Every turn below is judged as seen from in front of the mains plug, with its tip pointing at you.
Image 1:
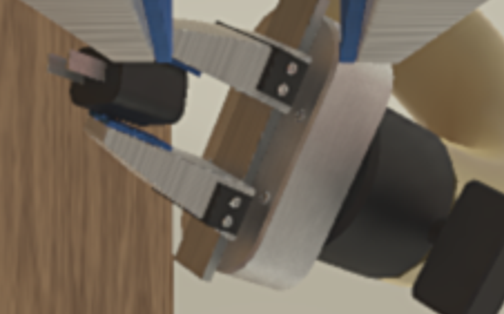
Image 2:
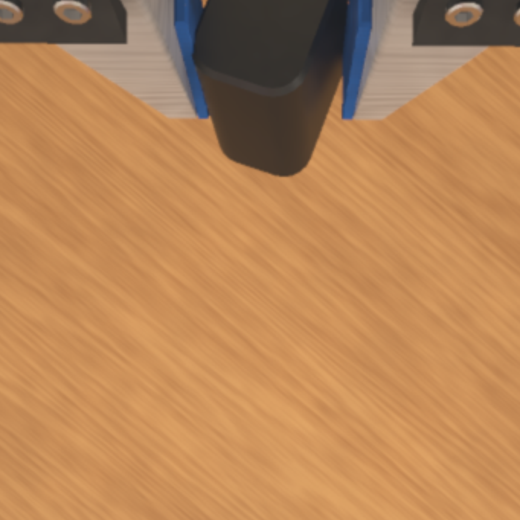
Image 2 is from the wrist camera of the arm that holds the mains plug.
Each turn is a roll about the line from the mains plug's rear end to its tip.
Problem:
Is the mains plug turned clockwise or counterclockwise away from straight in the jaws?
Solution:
Counterclockwise
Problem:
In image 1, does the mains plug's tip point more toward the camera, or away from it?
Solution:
Toward
